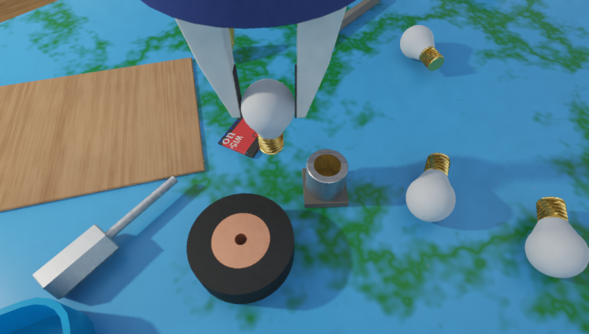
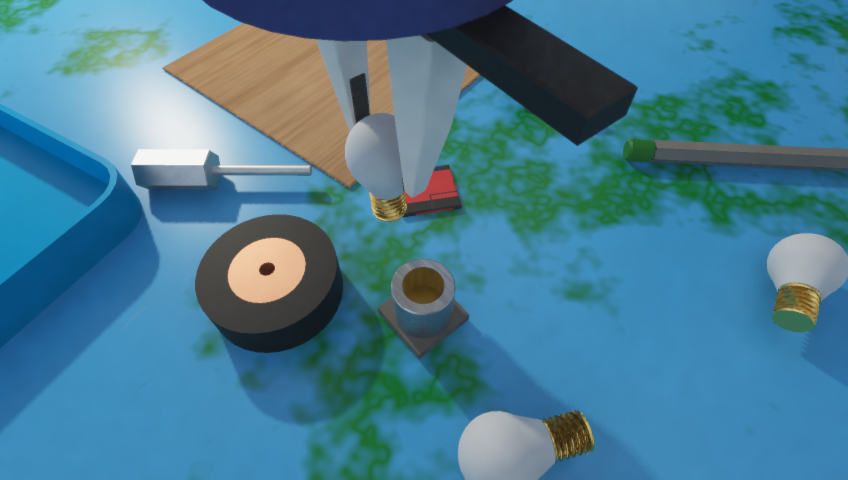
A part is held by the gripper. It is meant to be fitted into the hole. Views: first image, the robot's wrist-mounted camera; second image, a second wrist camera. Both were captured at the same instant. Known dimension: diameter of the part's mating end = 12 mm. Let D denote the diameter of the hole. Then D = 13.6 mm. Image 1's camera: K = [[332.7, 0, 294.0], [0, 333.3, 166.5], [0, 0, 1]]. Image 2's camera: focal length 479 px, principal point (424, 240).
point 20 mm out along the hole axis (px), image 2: (423, 249)
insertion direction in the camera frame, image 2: [0.00, 0.58, 0.82]
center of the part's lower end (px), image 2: (389, 208)
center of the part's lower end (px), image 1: (271, 145)
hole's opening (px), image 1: (327, 165)

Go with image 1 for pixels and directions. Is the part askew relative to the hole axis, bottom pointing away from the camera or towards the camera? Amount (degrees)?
0.0°
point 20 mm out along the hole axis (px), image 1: (331, 138)
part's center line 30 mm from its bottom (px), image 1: (267, 99)
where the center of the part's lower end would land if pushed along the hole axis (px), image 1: (272, 154)
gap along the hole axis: 0.68 cm

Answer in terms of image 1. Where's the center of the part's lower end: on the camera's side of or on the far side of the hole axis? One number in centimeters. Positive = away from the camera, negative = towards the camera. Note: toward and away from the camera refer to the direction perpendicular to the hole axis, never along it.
0.59
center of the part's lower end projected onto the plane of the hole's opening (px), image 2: (390, 221)

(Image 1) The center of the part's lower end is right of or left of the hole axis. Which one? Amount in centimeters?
left, 2.75 cm

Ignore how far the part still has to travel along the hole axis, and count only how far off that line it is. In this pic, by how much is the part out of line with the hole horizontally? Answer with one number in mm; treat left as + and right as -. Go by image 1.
+27.5 mm
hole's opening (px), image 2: (423, 285)
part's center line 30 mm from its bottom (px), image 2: (383, 142)
